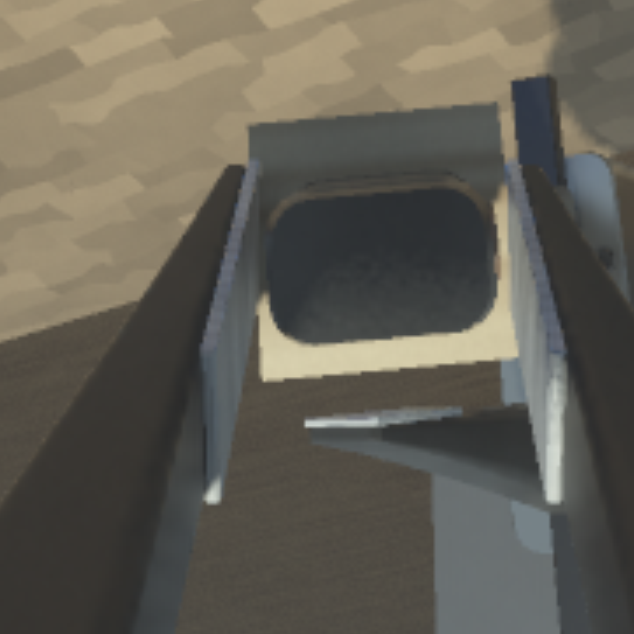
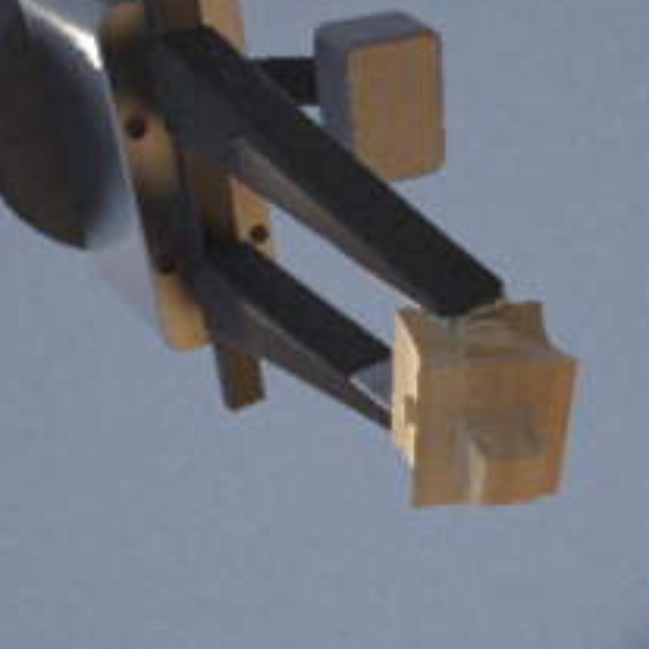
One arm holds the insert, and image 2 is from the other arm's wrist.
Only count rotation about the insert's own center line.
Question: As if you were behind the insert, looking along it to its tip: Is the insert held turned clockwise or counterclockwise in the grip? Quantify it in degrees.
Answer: Counterclockwise, 5.0 deg
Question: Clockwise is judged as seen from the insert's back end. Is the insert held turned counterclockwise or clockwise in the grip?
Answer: Counterclockwise
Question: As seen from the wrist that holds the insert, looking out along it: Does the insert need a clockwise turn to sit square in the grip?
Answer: Yes
